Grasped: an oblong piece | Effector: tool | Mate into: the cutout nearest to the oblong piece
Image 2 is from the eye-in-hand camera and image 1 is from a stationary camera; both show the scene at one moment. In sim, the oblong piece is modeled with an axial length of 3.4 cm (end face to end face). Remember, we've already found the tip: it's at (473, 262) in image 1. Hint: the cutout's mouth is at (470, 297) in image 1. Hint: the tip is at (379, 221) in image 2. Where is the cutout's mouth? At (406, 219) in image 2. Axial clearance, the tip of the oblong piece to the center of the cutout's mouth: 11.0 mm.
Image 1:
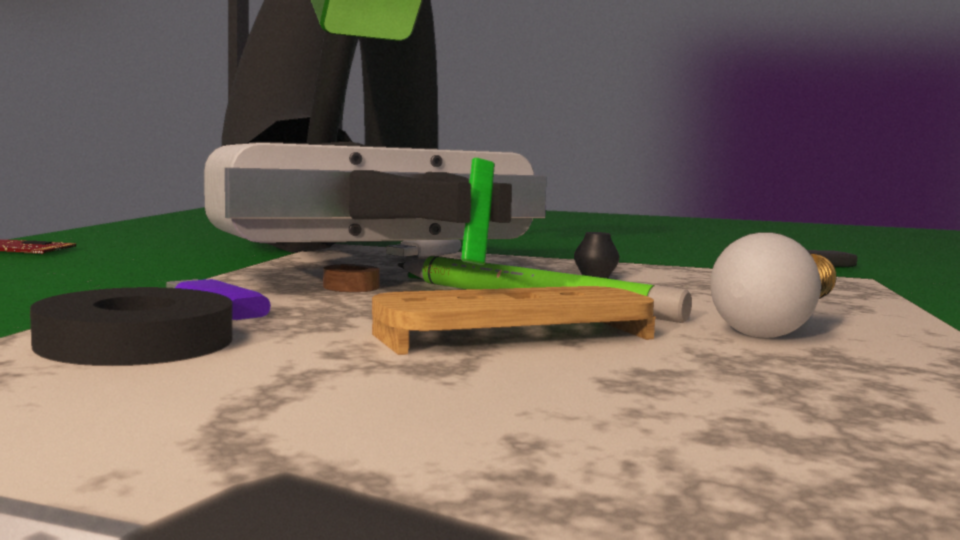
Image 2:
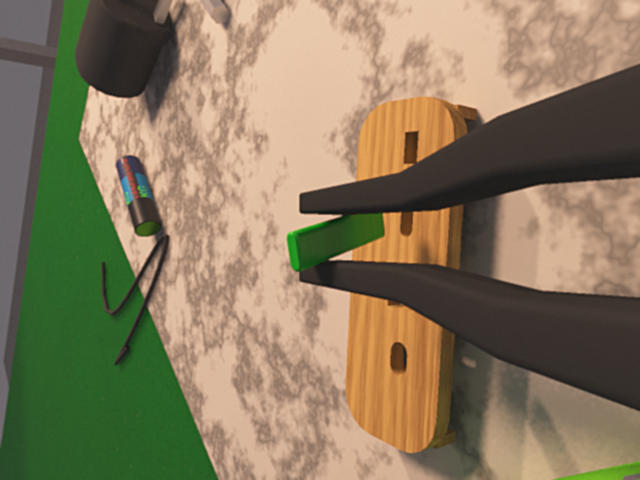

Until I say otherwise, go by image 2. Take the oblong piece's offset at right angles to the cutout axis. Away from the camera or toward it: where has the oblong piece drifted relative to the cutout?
Toward it
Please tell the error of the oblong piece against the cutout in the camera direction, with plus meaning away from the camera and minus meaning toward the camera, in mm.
-1.2 mm
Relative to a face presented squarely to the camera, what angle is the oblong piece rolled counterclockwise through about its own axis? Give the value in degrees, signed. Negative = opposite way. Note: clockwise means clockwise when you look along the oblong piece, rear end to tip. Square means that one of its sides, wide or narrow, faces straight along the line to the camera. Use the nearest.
-14
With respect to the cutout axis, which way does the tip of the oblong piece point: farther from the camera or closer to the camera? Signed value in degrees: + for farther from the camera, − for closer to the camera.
16
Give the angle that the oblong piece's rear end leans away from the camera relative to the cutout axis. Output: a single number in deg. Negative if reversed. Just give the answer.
-16
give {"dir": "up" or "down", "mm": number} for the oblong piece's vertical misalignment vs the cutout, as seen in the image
{"dir": "down", "mm": 0.8}
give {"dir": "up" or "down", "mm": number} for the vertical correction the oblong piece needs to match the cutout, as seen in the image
{"dir": "up", "mm": 0.8}
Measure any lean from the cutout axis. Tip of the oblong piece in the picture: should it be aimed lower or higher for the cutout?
lower
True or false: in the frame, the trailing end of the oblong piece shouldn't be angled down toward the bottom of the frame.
True
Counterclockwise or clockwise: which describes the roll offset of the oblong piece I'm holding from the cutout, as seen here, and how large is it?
Counterclockwise, 4°.
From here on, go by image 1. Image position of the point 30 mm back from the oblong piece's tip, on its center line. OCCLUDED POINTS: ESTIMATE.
(482, 172)
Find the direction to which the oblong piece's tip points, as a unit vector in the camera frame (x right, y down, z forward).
[-0.10, 0.98, -0.18]
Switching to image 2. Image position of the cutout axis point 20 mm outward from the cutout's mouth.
(348, 217)
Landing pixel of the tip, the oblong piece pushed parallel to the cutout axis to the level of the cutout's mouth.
(409, 222)
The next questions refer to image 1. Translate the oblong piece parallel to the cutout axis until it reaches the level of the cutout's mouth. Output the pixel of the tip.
(471, 296)
